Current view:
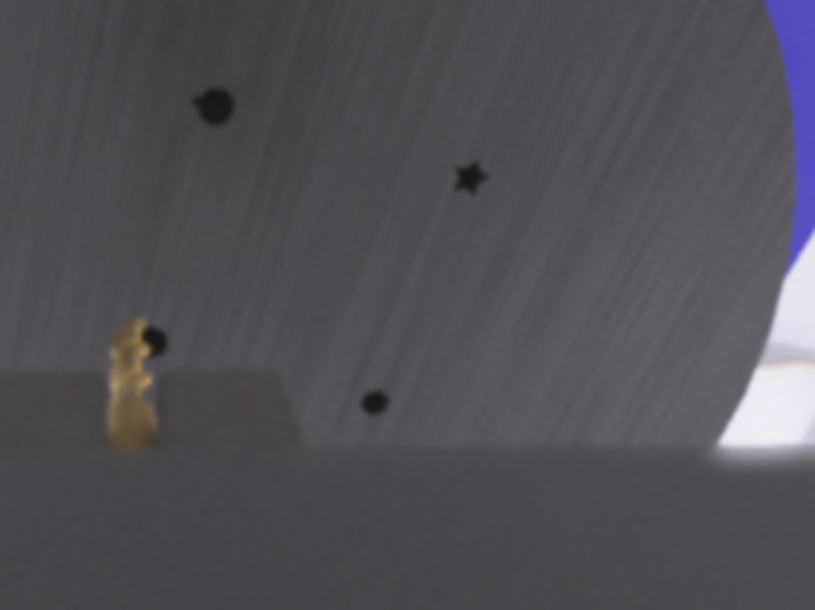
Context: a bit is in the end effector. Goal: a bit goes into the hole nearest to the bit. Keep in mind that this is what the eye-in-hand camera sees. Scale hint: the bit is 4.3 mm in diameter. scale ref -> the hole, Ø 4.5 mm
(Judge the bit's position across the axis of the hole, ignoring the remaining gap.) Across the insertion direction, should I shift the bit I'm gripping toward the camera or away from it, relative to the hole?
I should shift it away from the camera.

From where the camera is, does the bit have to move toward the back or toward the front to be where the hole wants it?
back

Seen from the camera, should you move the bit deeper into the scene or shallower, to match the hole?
Deeper

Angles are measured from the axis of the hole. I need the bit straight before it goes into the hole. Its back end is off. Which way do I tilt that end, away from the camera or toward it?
Away from the camera.

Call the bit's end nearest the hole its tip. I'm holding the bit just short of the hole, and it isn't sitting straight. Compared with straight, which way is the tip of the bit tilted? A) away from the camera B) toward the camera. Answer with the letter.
A

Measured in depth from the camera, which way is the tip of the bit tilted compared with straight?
Away from the camera

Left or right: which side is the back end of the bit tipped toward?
Right

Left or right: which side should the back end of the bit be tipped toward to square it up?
Left

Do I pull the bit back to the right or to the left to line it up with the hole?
right

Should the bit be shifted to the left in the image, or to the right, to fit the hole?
It should be shifted to the right.

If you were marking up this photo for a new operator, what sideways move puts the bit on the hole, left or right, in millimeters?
Right, 2.9 mm
